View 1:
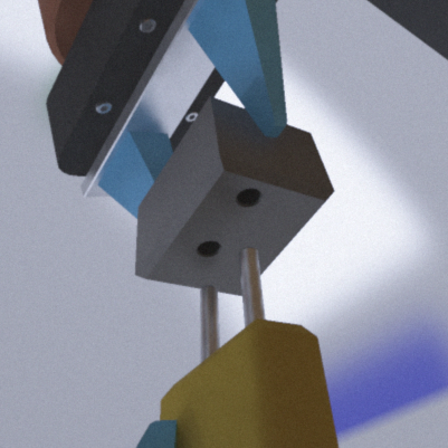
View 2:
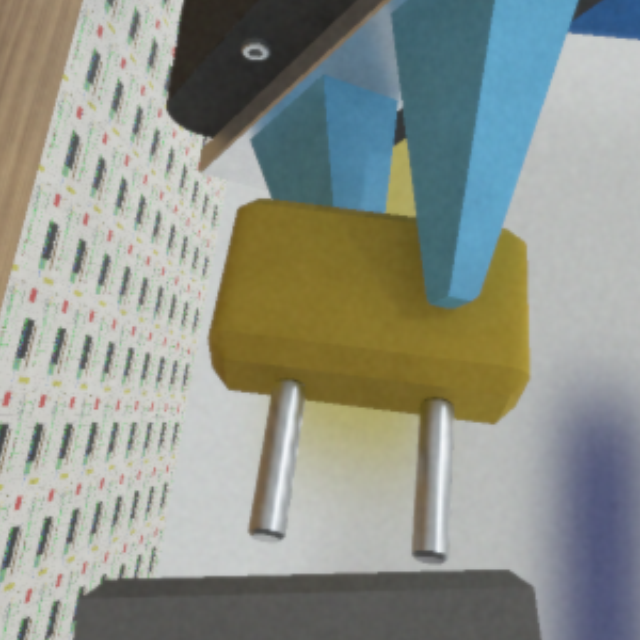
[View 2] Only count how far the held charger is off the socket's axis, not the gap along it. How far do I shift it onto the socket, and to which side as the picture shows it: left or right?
9 mm to the left
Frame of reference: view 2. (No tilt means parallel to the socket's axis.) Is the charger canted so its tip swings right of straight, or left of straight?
Left
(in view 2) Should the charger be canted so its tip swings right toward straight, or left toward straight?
Right
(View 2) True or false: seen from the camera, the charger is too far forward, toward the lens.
False
